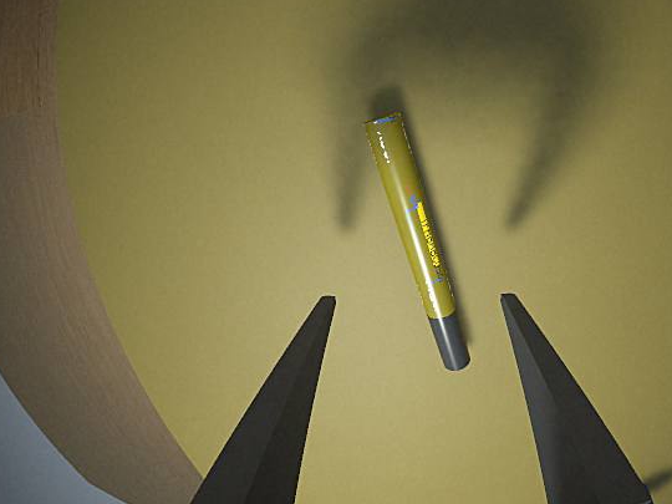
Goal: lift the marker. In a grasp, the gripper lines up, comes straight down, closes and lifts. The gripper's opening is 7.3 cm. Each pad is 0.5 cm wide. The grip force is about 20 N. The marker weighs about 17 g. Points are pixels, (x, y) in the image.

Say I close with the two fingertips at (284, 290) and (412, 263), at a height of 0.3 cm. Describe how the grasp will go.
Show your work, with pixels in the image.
Way in: a finger hits the marker at (421, 270).
Answer: A finger hits the marker on the way in.
